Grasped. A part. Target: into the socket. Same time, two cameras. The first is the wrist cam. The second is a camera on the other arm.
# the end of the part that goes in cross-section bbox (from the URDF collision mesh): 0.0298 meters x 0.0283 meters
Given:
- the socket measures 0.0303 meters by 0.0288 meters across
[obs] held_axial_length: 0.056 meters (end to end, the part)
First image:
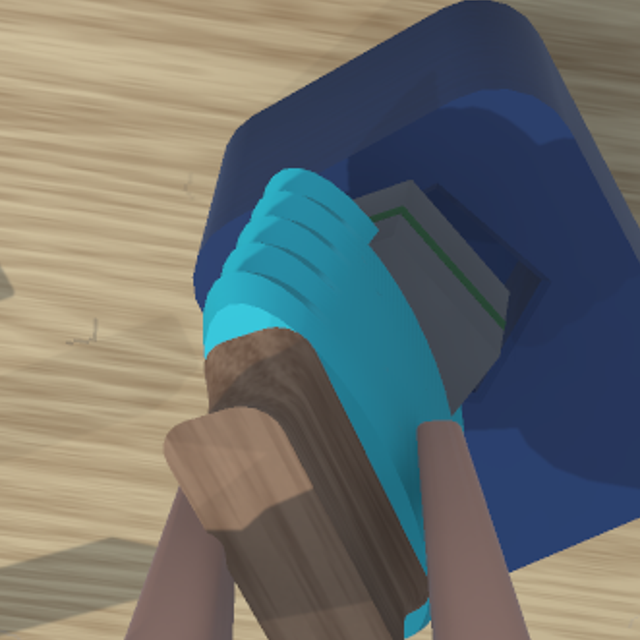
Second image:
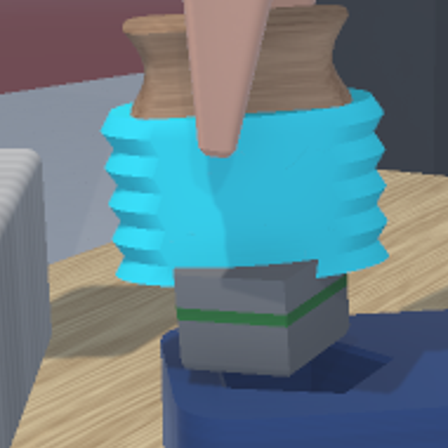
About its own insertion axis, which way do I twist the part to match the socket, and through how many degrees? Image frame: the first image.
Counterclockwise, through 7 degrees.

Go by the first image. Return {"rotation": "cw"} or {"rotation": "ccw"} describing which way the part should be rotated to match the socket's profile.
{"rotation": "ccw"}

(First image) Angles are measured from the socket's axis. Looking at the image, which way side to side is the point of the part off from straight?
Right

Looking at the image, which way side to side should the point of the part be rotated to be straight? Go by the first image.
Left

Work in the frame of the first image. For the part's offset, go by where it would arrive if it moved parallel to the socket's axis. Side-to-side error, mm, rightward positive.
-4.5 mm

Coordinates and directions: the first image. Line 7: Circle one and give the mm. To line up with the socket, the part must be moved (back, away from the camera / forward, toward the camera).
Back, away from the camera, 5.4 mm
